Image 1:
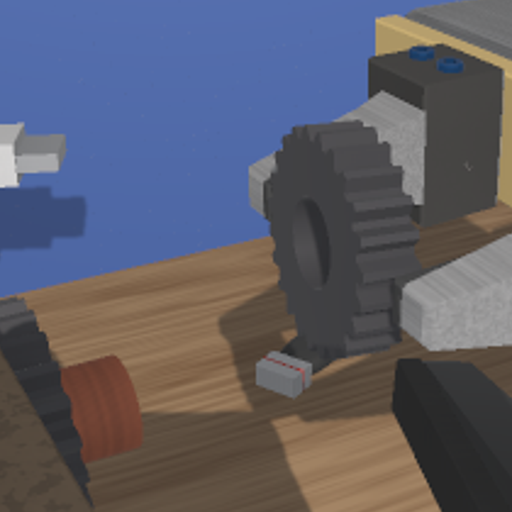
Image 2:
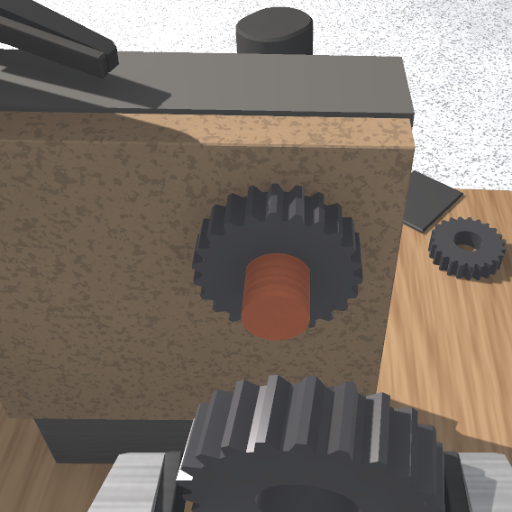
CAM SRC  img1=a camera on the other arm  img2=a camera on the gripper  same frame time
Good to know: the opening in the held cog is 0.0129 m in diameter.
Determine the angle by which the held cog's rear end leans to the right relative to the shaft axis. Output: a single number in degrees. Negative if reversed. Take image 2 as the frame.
-7
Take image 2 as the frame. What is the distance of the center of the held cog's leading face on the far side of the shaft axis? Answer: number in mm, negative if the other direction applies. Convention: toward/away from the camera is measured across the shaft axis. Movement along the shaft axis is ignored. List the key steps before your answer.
Image 2: leading end at (316,444), shaft at (275,318)
Image 1: leading end at (311,243), shaft at (124,401)
Let g be the gap along the axis, d the offset away from image 2's camera, and s the offset to the right in image 2
s ≈ 6.6 mm
In image 2 it looks 15.9 mm out along the axis: 0.76 g + 0.64 d - 0.02 s = 15.9
In image 1 it looks 30.2 mm out along the axis: 0.97 g - 0.15 d - 0.21 s = 30.2
Solving: g = 30.8 mm, d = -11.5 mm
=> -11.5
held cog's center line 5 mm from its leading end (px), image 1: (344,238)
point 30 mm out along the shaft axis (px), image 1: (329,341)
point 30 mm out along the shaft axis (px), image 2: (266,480)
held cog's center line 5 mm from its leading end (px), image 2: (311,482)
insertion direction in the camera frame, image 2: [0.00, -0.68, 0.73]
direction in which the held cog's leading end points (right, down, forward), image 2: [0.13, -0.71, 0.70]
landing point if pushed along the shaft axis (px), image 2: (315,273)
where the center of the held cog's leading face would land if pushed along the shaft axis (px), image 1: (97,297)
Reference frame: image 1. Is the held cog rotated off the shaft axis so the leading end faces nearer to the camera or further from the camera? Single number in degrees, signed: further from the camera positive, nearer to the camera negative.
5
